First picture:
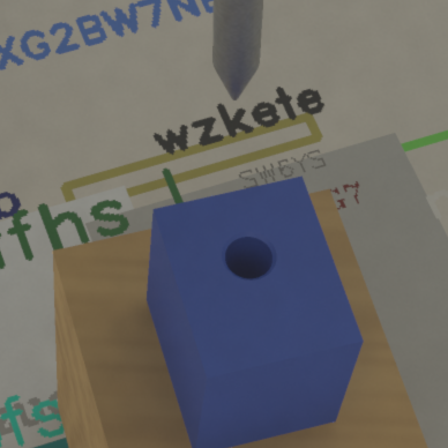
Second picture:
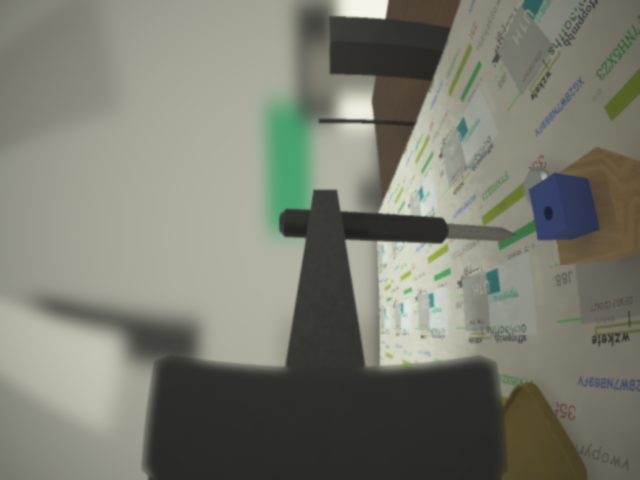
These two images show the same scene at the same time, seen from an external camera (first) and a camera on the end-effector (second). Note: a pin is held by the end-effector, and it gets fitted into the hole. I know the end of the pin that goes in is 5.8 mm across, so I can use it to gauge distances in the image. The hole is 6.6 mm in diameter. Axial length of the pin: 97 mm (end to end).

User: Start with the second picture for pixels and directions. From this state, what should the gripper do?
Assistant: Swing the pin's tail end 3° down in the image and 4° farther from the camera, pivoting on its tip. Shift the pin 10 mm up in the image and 4 mm farther from the camera. Then guide it straight in.
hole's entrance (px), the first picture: [249, 255]
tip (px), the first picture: [234, 97]
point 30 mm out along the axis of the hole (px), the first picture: [270, 138]
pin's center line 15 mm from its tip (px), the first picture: [237, 32]
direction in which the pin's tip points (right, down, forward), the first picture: [0.04, 0.44, 0.90]
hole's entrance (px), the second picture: [547, 213]
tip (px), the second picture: [515, 235]
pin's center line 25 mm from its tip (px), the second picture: [469, 232]
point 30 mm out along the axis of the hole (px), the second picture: [500, 211]
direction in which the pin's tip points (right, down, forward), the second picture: [1.00, 0.05, 0.04]
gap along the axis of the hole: 24 mm
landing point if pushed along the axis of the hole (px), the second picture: [552, 235]
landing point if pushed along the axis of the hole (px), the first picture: [221, 192]
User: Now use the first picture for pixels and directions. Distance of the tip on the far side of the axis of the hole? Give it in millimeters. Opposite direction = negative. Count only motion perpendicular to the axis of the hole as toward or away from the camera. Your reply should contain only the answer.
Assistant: 9
